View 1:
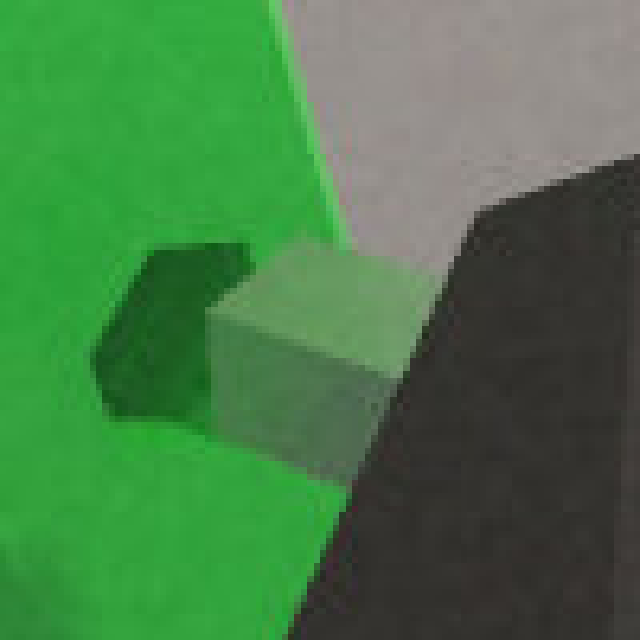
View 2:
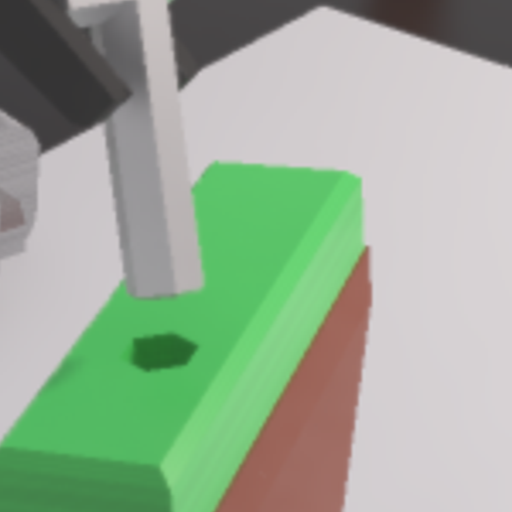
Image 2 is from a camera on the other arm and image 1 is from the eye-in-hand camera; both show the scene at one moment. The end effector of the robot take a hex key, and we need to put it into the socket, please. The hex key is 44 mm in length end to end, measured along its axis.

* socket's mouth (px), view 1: (184, 347)
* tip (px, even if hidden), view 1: (302, 355)
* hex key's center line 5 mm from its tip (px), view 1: (361, 376)
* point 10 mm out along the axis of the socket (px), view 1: (350, 425)
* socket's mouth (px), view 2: (159, 351)
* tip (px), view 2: (165, 294)
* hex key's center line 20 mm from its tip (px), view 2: (144, 132)
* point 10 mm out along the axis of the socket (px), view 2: (153, 280)
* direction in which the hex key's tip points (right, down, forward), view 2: [0.14, 0.98, 0.14]
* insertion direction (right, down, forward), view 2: [0.09, 0.89, 0.45]
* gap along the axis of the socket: 7.2 mm
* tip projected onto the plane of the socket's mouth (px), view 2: (169, 344)
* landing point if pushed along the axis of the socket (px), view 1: (184, 301)

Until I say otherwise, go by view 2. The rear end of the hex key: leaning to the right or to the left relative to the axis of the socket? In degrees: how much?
2.7° left

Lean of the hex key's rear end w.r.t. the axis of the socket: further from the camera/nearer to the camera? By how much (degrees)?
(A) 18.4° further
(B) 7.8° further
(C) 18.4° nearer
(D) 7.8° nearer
A

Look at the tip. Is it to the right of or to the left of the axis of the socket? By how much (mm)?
1.3 mm right

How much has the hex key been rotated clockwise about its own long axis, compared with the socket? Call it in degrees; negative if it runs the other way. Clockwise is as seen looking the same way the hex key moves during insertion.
22.6

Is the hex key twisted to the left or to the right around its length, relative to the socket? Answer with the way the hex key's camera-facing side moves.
left

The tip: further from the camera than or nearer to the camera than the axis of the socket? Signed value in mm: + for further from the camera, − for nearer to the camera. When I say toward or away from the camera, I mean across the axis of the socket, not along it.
1.5

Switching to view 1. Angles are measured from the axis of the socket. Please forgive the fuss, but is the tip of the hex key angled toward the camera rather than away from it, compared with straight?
No
